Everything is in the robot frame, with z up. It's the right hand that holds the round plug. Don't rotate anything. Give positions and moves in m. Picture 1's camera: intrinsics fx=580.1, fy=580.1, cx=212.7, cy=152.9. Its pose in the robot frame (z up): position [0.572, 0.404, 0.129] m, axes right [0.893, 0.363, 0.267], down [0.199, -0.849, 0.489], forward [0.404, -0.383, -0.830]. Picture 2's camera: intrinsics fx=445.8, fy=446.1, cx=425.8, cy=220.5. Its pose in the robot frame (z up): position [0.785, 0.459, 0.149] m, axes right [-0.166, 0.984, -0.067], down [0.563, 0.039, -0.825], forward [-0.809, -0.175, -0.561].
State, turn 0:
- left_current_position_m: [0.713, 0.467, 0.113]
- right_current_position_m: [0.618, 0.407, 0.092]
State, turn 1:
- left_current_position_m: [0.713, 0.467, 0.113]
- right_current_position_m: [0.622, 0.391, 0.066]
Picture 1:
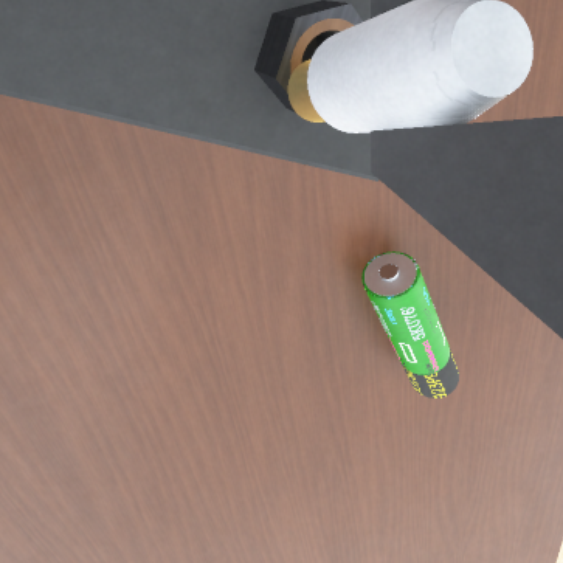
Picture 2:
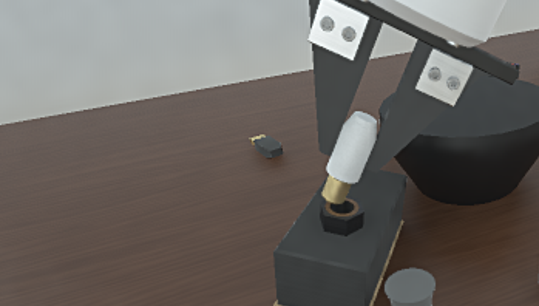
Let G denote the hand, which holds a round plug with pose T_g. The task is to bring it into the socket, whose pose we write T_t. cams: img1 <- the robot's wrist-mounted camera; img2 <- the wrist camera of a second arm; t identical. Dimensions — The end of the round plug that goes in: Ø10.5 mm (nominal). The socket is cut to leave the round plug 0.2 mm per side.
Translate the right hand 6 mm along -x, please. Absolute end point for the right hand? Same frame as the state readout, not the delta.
[0.616, 0.391, 0.066]

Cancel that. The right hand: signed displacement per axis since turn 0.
[0.004, -0.016, -0.026]

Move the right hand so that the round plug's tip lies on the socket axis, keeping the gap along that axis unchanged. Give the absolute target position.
[0.624, 0.396, 0.065]
